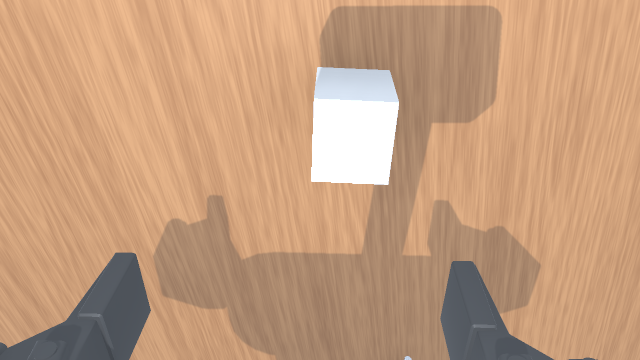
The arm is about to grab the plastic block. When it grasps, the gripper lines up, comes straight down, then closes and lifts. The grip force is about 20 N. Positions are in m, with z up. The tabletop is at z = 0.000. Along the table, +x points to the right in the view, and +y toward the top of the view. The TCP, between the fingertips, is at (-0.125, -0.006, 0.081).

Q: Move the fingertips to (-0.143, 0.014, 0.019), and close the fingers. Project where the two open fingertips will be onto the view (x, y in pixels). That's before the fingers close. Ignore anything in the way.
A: (146, 126) and (373, 130)

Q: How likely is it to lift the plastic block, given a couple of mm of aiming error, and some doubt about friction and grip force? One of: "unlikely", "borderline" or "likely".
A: unlikely

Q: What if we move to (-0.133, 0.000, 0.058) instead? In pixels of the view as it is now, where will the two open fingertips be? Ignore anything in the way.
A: (143, 216) and (410, 222)

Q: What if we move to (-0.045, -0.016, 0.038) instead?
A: (405, 225) and (639, 230)
